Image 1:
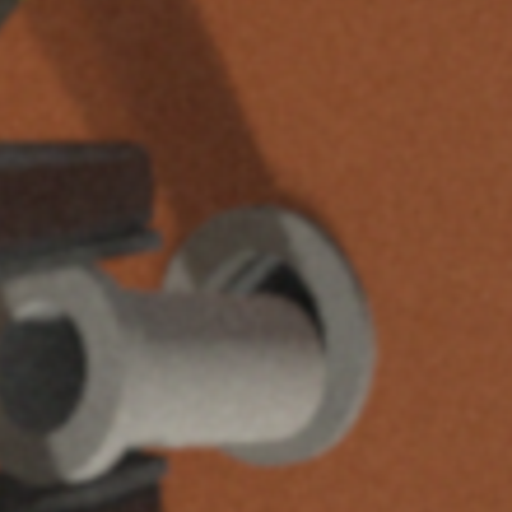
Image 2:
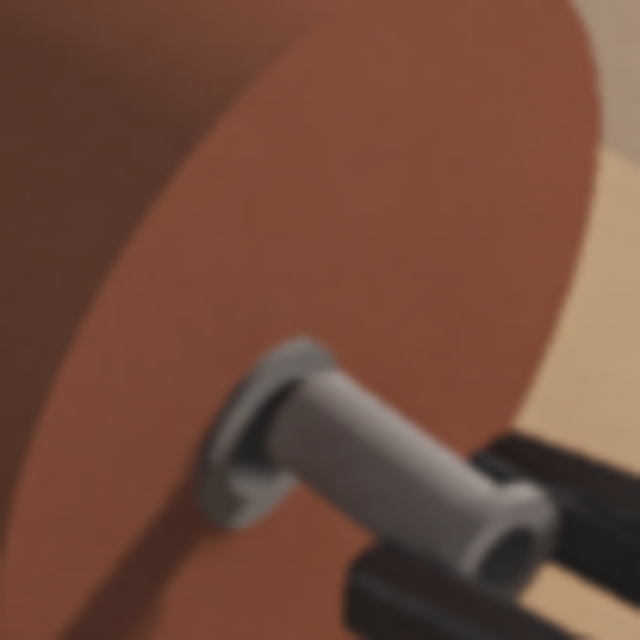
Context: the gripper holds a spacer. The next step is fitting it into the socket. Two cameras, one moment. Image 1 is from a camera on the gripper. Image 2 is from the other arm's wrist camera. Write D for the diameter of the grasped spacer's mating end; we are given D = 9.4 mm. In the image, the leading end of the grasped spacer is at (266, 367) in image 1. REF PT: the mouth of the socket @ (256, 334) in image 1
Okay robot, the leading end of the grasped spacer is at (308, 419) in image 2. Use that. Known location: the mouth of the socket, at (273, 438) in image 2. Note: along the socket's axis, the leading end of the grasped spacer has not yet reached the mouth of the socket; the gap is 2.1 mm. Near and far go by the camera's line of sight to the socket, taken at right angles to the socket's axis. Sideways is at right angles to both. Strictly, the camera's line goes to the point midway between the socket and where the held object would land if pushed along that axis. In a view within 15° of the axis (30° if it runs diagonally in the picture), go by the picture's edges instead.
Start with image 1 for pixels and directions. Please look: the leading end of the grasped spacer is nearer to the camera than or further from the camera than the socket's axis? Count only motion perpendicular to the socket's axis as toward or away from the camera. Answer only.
Nearer

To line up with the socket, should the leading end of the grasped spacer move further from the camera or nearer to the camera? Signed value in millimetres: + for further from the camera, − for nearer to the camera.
2

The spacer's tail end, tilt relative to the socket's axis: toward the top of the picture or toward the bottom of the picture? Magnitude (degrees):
6.1° up

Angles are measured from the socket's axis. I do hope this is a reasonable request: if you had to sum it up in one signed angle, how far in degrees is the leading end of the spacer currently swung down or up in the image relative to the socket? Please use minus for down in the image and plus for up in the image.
-6.1°

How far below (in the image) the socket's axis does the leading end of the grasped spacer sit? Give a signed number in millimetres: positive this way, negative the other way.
2
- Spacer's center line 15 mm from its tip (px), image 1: (122, 368)
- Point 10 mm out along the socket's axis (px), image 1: (165, 349)
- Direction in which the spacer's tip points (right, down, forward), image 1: [0.64, 0.19, 0.75]
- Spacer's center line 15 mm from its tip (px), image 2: (437, 515)
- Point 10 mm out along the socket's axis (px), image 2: (365, 495)
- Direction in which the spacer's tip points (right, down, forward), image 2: [-0.60, -0.44, 0.66]
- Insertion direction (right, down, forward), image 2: [-0.69, -0.40, 0.61]
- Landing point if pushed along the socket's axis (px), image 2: (288, 407)
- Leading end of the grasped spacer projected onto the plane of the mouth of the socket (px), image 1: (285, 364)

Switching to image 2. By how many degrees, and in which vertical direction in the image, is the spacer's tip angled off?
4.5° up

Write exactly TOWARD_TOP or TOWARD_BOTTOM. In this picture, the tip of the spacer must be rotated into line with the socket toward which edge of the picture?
TOWARD_BOTTOM
